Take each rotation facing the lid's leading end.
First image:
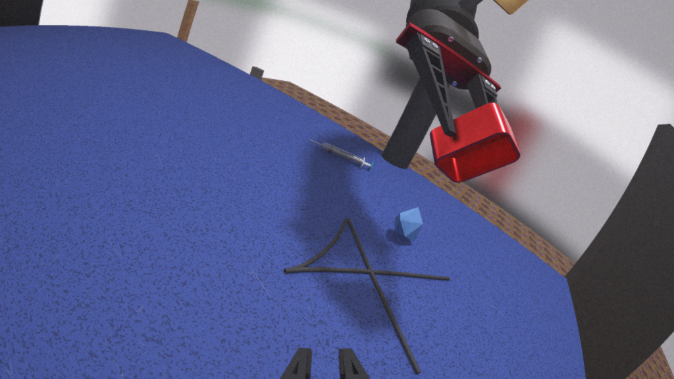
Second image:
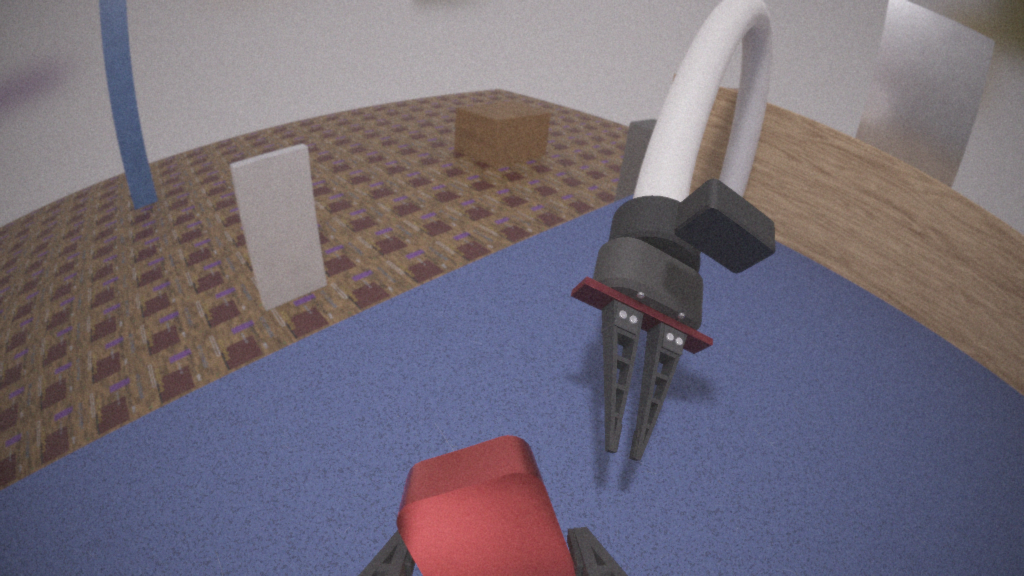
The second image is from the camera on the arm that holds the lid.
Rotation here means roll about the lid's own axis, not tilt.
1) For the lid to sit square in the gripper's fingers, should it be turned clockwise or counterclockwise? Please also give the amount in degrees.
19 degrees counterclockwise
